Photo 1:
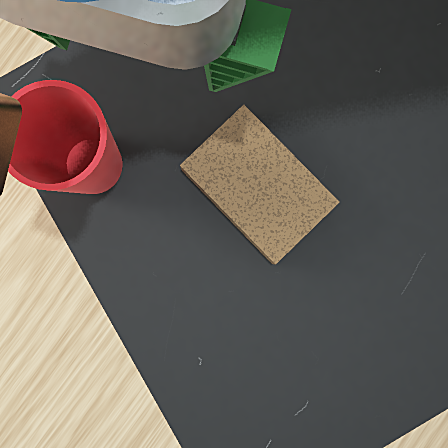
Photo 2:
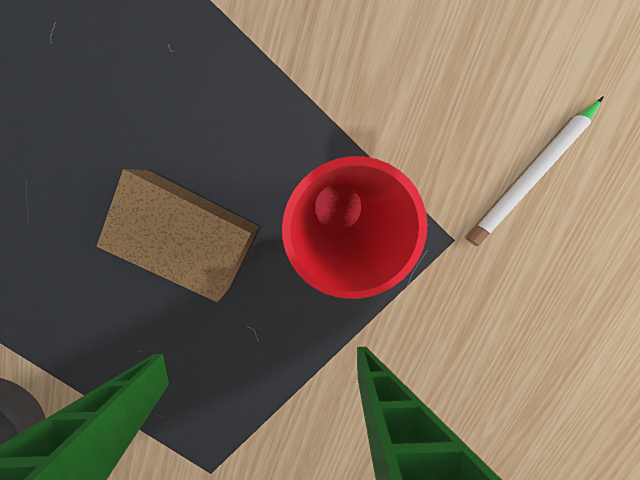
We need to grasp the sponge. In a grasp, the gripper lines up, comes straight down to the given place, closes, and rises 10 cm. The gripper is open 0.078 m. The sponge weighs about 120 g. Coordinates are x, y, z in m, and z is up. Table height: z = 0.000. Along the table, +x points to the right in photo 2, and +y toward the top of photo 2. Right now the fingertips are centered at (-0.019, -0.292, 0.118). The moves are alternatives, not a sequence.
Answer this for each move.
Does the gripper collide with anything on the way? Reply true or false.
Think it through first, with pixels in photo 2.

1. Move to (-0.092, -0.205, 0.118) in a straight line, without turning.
Path of the gripper's tip: (261, 365) to (23, 140)
Height above the table: 0.118 m to 0.118 m
Nothing is in the way.
Answer: false

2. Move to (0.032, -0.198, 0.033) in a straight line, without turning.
Path of the gripper's tip: (261, 365) to (360, 148)
Height above the table: 0.118 m to 0.033 m
After 0.030 m, a finger hits the cup at (385, 282).
Answer: true

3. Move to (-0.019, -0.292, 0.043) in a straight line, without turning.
Path of the gripper's tip: (261, 365) to (284, 289)
Height above the table: 0.118 m to 0.043 m
Nothing is in the way.
Answer: false
